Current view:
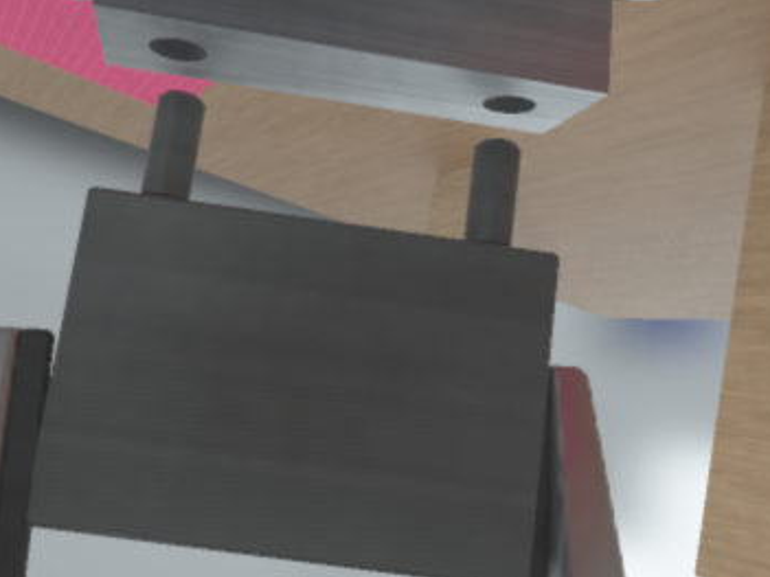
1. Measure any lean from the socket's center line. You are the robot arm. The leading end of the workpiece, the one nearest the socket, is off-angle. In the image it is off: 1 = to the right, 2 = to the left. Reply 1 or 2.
1

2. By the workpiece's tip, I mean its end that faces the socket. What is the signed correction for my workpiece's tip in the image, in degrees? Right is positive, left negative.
-3°

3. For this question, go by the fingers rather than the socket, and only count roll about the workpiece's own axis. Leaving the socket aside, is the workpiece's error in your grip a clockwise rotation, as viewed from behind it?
No

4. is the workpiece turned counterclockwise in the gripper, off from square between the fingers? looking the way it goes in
yes

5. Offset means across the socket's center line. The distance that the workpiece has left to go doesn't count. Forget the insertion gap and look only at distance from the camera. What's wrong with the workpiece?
Too far from the camera.

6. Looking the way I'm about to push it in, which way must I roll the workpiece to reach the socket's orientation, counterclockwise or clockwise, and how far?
Clockwise, 10°.
